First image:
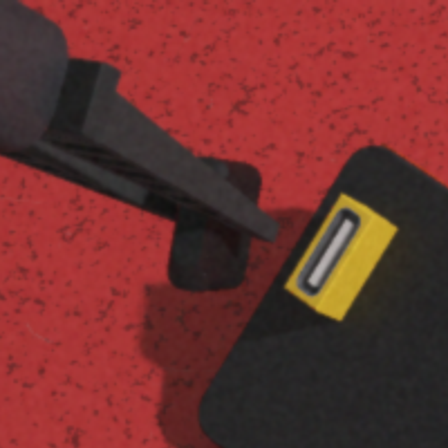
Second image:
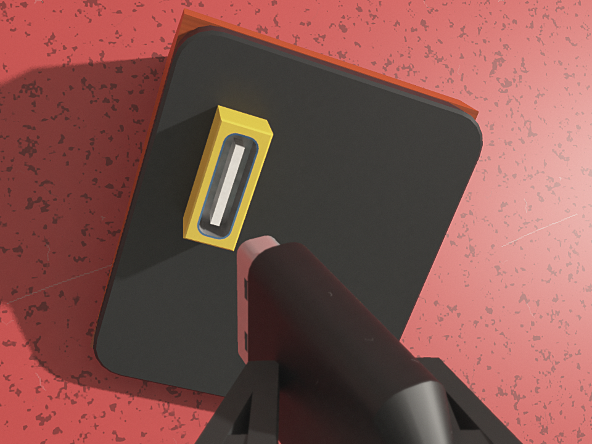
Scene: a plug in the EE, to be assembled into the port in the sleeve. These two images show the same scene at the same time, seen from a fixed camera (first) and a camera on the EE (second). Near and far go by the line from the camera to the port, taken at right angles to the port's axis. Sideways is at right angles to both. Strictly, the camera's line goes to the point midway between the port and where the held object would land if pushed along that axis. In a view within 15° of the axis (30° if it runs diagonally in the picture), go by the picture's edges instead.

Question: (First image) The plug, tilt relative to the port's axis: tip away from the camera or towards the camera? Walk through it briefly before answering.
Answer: If it were straight, the plug would be seen about 33° from end-on
It's seen about 13° from end-on
Its back end leans 33 - 13 = 20° towards the camera, so its tip points away from the camera
So: Away
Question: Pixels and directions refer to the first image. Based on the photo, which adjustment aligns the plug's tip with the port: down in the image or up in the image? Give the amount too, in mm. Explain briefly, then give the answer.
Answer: Tip at [240, 225], port at [328, 252]
Gap along the axis ≈ 48.7 mm
Pushed straight in, it lands at [331, 267]
Its miss has a component of 13.1 px down in the image
Scale that way ≈ 3.65 px/mm
Offset = 13.1 / 3.65 = 3.6 mm
So: 3.6 mm up
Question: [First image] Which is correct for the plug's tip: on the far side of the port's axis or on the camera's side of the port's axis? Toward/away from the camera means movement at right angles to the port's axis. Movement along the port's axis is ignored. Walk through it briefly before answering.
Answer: The first image: tip at [240, 225], port at [328, 252]
The second image: tip at [255, 298], port at [227, 187]
Let g be the gap along the axis, d the offset away from the first image's camera, and s the offset downward in the first image
s ≈ 3.6 mm
In the first image it looks 22.9 mm out along the axis: 0.52 g + 0.86 d = 22.9
In the second image it looks 1.5 mm across the axis (right is positive): -0.95 d - 0.31 s = 1.5
Solving: g = 48.6 mm, d = -2.8 mm
So: Camera's side
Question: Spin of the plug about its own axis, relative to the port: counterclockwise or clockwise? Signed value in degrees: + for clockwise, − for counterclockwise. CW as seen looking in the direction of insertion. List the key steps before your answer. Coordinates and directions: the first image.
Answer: Across its tip, its midline runs from [231, 274] to [248, 176]
Matched to the port, that would run from [215, 267] to [264, 183]
So it's rolled about 20° counterclockwise
So: -20
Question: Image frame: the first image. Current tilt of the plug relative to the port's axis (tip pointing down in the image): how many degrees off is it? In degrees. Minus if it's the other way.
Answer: -5
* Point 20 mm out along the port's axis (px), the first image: [292, 235]
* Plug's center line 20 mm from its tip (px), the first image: [221, 225]
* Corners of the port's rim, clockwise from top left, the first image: [342, 205], [362, 219], [314, 298], [294, 284]
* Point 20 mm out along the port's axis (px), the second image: [232, 218]
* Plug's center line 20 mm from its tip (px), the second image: [311, 368]
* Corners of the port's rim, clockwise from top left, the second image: [228, 132], [259, 141], [226, 239], [196, 232]
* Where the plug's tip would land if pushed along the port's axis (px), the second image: [236, 203]
